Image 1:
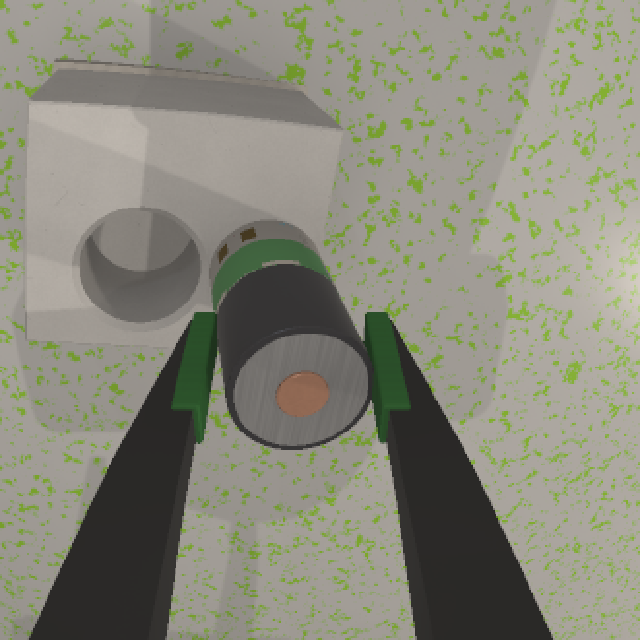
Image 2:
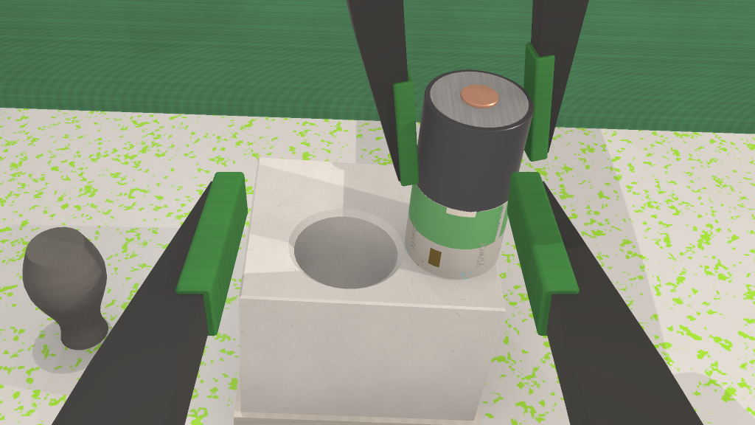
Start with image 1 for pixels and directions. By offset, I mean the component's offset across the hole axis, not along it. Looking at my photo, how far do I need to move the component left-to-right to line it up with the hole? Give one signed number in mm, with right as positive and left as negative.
-36 mm

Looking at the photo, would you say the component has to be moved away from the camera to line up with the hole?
No

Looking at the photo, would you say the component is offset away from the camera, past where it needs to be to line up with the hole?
Yes
